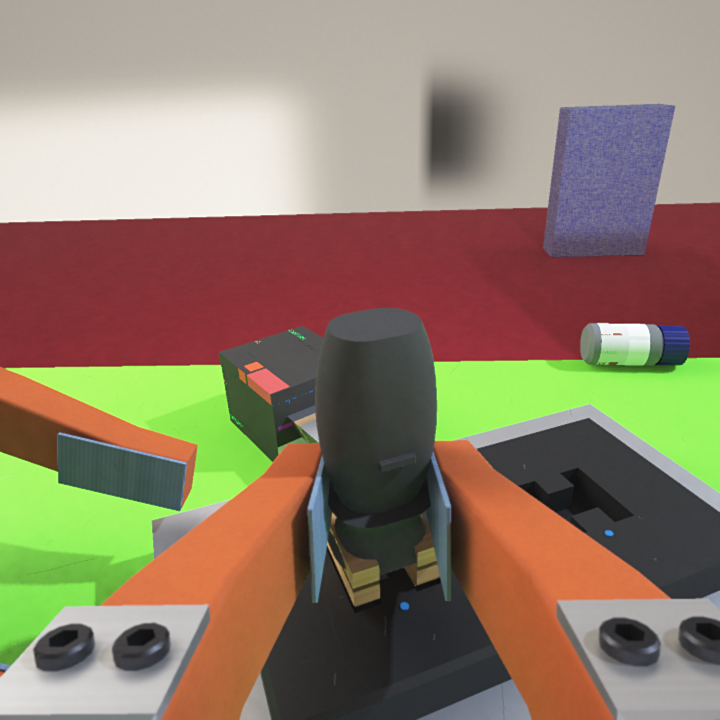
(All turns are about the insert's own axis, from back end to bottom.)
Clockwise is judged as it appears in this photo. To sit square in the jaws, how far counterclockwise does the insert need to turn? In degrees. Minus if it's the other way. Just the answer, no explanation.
-22
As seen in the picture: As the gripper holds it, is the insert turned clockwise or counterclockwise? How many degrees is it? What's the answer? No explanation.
Counterclockwise, 22°
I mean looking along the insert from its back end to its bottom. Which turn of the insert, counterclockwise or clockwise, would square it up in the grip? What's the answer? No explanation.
Clockwise
